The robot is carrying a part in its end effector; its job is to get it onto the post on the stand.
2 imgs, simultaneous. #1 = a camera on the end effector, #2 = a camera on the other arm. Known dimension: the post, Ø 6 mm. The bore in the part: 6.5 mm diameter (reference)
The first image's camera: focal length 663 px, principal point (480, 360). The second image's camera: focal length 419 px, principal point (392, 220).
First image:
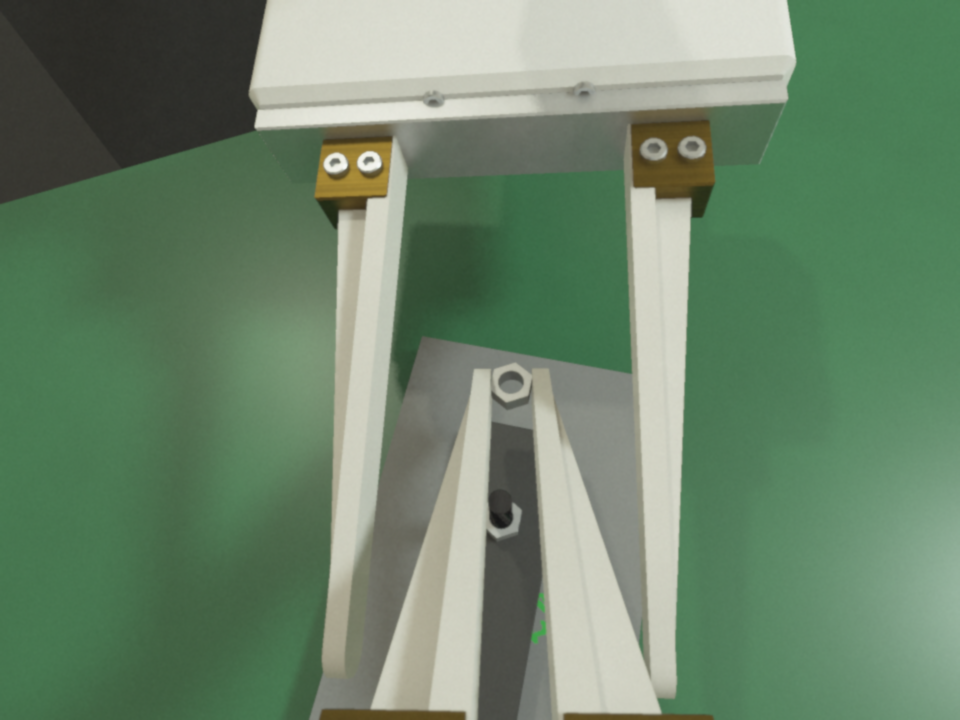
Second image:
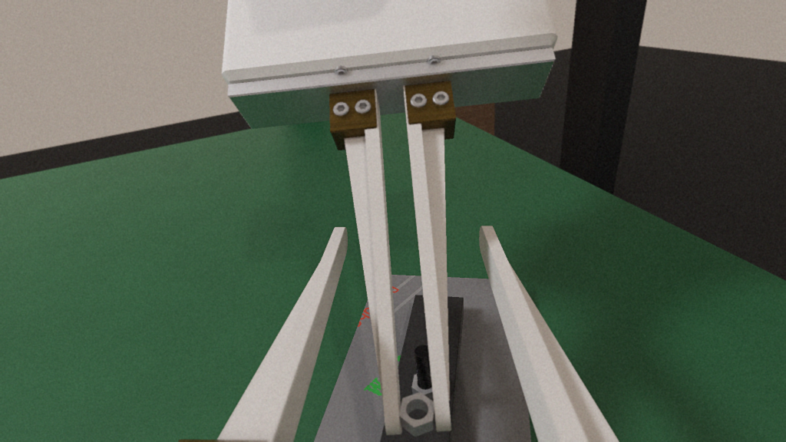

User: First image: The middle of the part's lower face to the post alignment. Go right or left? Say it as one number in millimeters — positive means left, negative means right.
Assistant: 3.8
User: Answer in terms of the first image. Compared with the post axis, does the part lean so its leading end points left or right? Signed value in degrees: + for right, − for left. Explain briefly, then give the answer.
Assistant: Leading end at (511, 391)
10 mm back along its center line: (510, 372)
If it were straight, that would be at (511, 375)
The difference has a component of 1.3 px left
At about 4.19 px/mm, that's 1.3 / 4.19 = 0.3 mm
Its top leans asin(0.3 / 10) = 2° that way, so its leading end points right
Answer: 2
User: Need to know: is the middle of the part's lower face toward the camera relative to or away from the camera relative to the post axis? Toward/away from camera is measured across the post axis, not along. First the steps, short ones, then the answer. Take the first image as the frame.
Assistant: The first image: leading end at (511, 391), post at (499, 501)
The second image: leading end at (417, 419), post at (422, 350)
Let g be the gap along the axis, d the offset away from the first image's camera, and s the offset to the right in the first image
s ≈ 3.8 mm
In the first image it looks 26.8 mm out along the axis: 0.24 g + 0.97 d - 0.05 s = 26.8
In the second image it looks -19.0 mm out along the axis: 0.68 g - 0.74 d - 0.01 s = -19.0
Solving: g = 1.9 mm, d = 27.4 mm
Answer: away
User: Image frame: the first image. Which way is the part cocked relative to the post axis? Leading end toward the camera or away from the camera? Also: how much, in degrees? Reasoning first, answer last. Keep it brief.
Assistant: If it were straight, the part would be seen about 23° from end-on
It's seen about 26° from end-on
Its top leans 26 - 23 = 3° away from the camera, so its leading end points toward the camera
Answer: 3 degrees toward
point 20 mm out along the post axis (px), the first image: (498, 478)
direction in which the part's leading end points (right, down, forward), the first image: [0.08, 0.48, 0.87]
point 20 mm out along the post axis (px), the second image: (418, 308)
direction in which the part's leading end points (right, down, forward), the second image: [0.07, 0.83, 0.55]
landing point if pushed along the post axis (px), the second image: (418, 422)
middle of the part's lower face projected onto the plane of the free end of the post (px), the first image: (511, 394)
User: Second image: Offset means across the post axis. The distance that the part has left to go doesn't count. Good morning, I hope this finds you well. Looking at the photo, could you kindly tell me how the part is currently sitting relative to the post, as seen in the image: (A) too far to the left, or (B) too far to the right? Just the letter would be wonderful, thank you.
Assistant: A
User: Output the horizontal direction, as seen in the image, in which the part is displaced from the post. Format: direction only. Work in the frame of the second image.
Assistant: left
